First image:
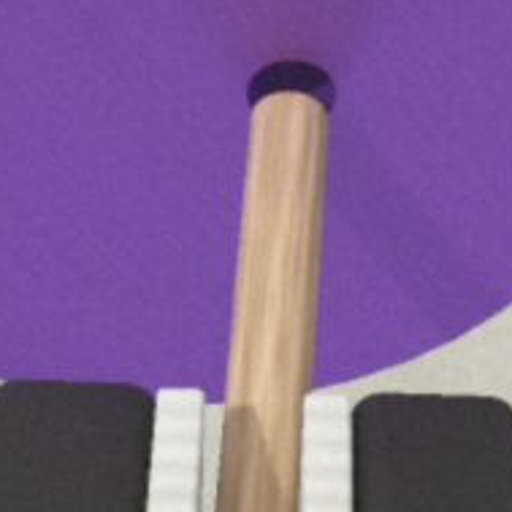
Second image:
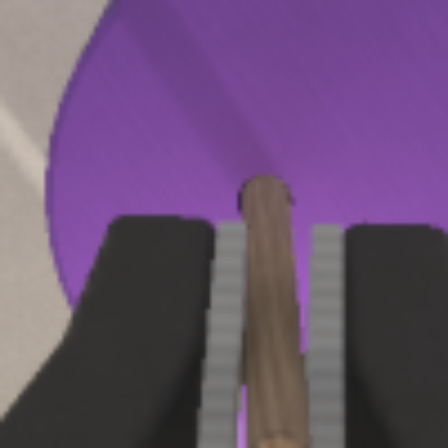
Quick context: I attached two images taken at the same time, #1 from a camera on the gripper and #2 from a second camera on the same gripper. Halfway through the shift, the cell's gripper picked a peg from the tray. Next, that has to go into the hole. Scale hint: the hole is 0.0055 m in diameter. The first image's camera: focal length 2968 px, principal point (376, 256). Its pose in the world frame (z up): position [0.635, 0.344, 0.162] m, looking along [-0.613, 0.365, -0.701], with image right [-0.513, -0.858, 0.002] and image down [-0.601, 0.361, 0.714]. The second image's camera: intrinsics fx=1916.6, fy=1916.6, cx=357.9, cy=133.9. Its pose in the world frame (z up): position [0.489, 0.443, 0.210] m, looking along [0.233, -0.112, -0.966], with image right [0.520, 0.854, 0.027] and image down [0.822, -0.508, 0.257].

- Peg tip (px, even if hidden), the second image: (265, 196)
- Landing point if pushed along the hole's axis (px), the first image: (290, 103)
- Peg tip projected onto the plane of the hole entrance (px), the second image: (265, 193)
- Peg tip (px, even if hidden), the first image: (290, 116)
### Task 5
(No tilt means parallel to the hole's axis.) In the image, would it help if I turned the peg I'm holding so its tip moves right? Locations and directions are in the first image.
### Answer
No
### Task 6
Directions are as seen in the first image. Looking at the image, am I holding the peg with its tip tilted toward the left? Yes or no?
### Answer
No
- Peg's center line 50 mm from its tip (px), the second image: (275, 398)
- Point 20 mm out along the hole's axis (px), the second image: (260, 266)
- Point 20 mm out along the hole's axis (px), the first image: (285, 334)
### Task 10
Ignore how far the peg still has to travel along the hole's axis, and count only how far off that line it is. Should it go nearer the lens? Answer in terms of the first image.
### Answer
Yes
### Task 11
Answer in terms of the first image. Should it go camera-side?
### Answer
Yes.
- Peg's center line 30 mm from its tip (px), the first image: (260, 493)
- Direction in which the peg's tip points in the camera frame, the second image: [-0.06, -0.26, 0.96]
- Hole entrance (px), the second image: (264, 200)
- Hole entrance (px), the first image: (291, 94)
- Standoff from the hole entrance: 1.1 mm
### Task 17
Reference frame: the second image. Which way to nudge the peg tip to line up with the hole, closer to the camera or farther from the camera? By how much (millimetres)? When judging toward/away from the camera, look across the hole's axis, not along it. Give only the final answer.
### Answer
Farther, 0.8 mm
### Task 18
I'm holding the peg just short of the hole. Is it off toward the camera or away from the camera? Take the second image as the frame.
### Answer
It's off toward the camera.
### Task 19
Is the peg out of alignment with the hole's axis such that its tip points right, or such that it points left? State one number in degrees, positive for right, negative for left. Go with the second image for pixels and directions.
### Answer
-2
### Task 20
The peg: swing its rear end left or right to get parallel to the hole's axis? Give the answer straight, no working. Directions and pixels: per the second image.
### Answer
Left
